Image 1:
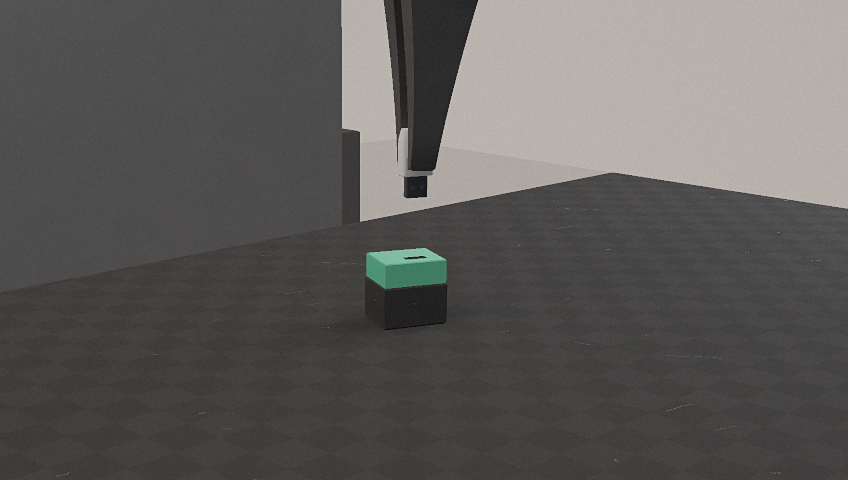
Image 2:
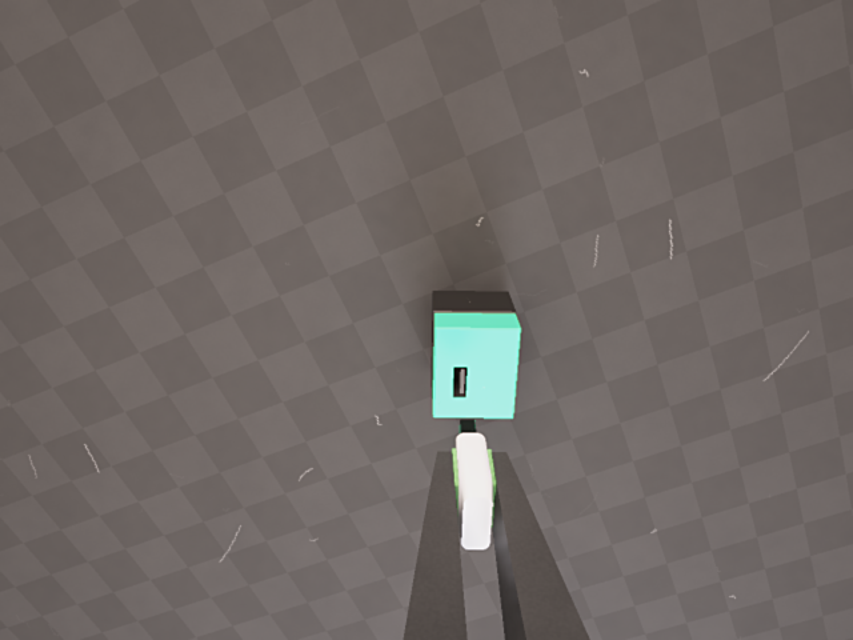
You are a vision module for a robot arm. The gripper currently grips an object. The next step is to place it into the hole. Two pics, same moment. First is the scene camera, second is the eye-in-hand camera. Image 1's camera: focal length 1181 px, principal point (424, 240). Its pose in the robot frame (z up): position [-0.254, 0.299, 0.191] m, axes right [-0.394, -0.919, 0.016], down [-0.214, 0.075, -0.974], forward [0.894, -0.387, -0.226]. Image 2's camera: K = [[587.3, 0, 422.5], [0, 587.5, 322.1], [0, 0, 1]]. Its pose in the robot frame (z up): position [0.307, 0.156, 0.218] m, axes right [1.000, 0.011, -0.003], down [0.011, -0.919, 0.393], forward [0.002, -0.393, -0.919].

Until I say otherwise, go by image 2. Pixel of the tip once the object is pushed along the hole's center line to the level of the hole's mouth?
(460, 381)
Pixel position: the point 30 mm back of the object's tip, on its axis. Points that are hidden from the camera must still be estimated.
(474, 504)
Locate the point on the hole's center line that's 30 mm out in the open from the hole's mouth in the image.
(465, 430)
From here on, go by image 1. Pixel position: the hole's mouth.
(415, 257)
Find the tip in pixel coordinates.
(415, 197)
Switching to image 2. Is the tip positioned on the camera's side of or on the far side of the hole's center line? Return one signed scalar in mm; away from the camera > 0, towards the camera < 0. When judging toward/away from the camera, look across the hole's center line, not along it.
-0.3
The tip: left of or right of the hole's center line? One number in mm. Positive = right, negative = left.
0.1
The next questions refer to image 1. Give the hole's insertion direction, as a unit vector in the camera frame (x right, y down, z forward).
[-0.02, 0.97, 0.23]
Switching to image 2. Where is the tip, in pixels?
(466, 436)
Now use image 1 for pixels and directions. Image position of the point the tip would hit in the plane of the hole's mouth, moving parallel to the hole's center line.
(414, 257)
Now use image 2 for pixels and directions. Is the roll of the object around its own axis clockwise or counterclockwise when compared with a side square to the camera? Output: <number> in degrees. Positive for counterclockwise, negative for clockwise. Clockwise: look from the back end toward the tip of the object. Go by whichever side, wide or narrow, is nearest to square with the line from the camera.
-8
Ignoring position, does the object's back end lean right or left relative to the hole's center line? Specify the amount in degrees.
0°
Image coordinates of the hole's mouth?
(459, 382)
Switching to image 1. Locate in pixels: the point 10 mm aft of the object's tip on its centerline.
(415, 178)
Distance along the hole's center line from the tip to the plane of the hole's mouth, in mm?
33.6 mm
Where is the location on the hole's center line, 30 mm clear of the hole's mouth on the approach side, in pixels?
(415, 203)
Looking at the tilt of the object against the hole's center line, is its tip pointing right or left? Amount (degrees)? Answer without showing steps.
0°
